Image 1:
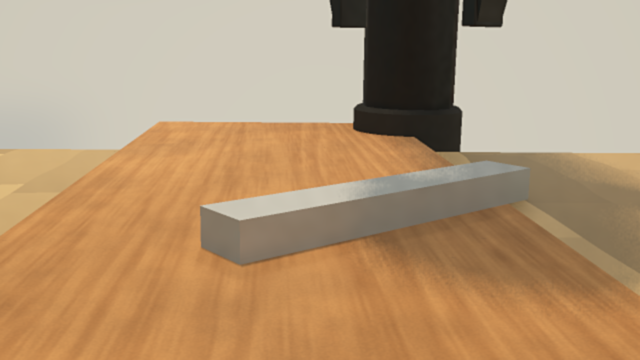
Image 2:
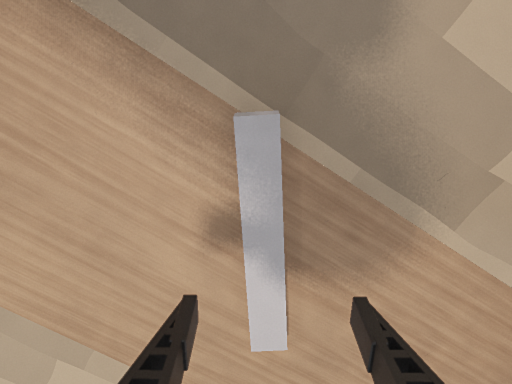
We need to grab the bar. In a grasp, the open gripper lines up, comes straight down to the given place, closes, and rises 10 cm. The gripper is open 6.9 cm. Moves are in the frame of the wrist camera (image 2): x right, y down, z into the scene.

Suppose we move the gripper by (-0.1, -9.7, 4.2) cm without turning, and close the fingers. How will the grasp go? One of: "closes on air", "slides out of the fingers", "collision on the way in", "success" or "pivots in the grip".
success

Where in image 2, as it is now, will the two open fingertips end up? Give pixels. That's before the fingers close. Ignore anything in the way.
(209, 113) and (330, 114)

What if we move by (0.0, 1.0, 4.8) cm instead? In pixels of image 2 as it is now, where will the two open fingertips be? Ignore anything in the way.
(211, 298) and (329, 300)

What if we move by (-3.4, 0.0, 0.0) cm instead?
(122, 307) and (275, 309)
